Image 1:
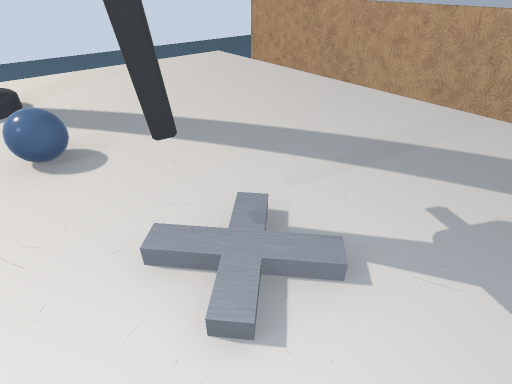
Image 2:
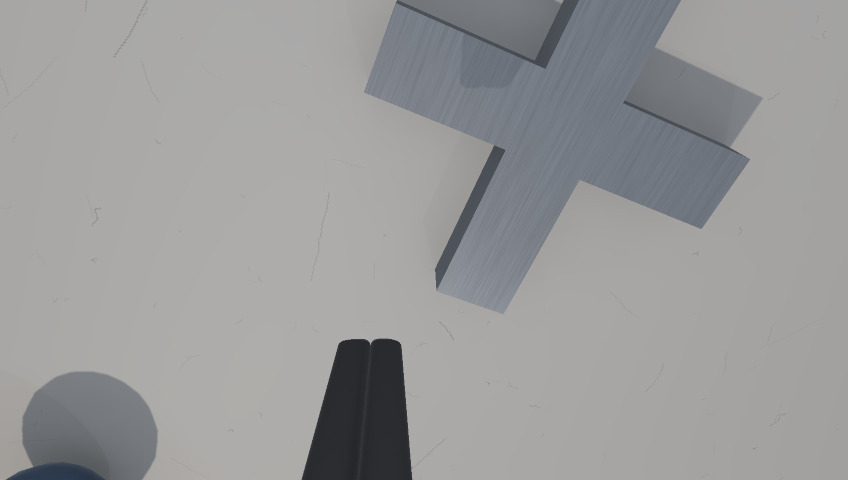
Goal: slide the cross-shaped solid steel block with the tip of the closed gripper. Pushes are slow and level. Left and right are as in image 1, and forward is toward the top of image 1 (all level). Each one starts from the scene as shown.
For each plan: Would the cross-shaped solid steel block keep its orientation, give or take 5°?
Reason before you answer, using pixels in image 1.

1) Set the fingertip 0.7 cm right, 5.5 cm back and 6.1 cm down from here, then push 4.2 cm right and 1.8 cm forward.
Center of mass: (244, 250)
Path: (171, 275) to (247, 252)
Looking along the push, its line passes 0.1 cm right of the center of mass.
That leaves almost no lever to turn it.
Answer: Yes

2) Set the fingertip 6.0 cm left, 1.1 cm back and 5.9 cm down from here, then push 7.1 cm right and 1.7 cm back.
Center of mass: (244, 250)
Path: (87, 221) to (186, 240)
Looking along the push, its line passes 0.1 cm right of the center of mass.
That leaves almost no lever to turn it.
Answer: Yes

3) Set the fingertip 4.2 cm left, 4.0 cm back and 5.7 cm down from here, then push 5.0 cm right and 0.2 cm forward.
Center of mass: (244, 250)
Path: (93, 251) to (177, 249)
The line of the push goes through the center of mass.
That leaves almost no lever to turn it.
Answer: Yes

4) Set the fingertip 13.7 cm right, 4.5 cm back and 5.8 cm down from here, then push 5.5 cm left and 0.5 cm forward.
Center of mass: (244, 250)
Path: (394, 259) to (300, 252)
The line of the push goes through the center of mass.
That leaves almost no lever to turn it.
Answer: Yes

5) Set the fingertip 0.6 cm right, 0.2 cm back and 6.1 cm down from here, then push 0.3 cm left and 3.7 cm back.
Center of mass: (244, 250)
Path: (186, 217) to (169, 255)
Looking along the push, its line passes 4.5 cm right of the center of mass.
Pushing on the right turns it counterclockwise.
Answer: No

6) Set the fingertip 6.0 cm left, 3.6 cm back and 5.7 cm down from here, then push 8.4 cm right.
Center of mass: (244, 250)
Path: (67, 246) to (206, 247)
The line of the push goes through the center of mass.
That leaves almost no lever to turn it.
Answer: Yes
